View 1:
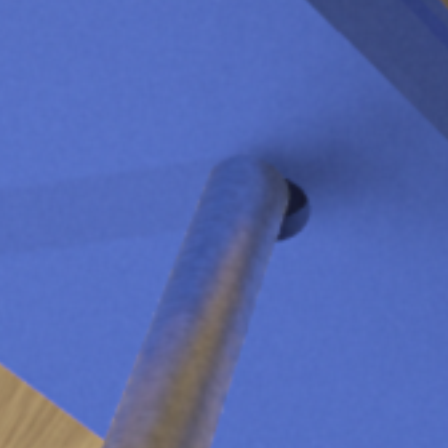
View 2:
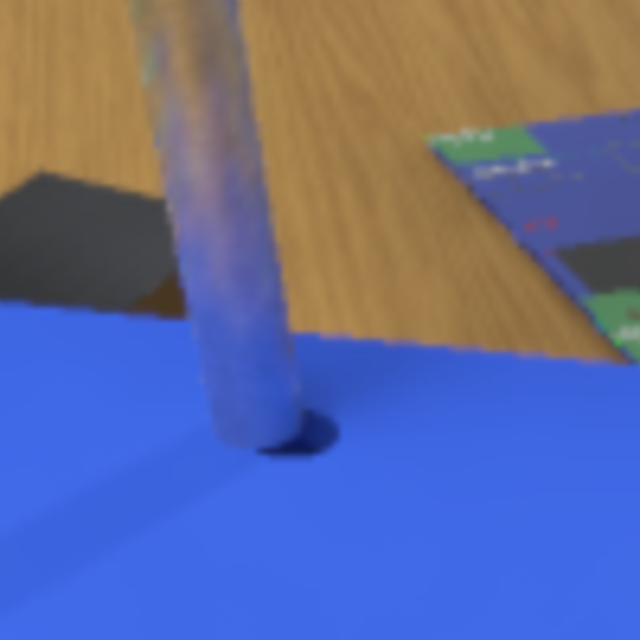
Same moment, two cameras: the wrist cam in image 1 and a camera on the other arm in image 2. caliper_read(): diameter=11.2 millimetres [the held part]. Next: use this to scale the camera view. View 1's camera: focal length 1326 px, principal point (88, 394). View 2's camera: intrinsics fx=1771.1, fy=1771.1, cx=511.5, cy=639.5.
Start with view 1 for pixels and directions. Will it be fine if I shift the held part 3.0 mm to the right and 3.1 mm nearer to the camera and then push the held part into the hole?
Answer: Not yet. That move goes the wrong way. Tilt the held part's tail end 6 degrees to the right, pivoting on its tip. Shift the held part 3.0 mm to the right and 3.1 mm further from the camera. Then push it straight in.

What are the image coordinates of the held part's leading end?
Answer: (247, 191)

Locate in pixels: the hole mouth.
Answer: (267, 209)

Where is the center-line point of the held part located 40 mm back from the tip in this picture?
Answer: (173, 399)

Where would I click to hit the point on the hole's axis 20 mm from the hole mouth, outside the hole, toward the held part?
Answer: (252, 308)

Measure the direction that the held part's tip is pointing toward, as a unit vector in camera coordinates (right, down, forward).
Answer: [0.29, -0.69, 0.66]

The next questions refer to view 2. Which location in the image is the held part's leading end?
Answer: (258, 422)

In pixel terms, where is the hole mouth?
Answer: (293, 433)

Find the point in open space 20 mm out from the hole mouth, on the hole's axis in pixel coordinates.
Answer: (286, 283)

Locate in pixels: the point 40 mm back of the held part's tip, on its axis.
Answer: (202, 111)

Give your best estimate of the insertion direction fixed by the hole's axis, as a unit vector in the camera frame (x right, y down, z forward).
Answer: [-0.04, 0.78, 0.62]

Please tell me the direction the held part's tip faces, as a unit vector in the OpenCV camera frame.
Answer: [0.05, 0.75, 0.66]

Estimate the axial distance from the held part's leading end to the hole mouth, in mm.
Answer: 0.8 mm

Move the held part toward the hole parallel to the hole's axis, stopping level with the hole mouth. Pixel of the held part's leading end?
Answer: (258, 427)

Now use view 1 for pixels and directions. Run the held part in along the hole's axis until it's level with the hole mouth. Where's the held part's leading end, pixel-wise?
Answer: (247, 188)

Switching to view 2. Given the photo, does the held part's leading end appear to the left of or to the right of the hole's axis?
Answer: Left

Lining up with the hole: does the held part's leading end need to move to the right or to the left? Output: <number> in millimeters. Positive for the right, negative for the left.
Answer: 4.1
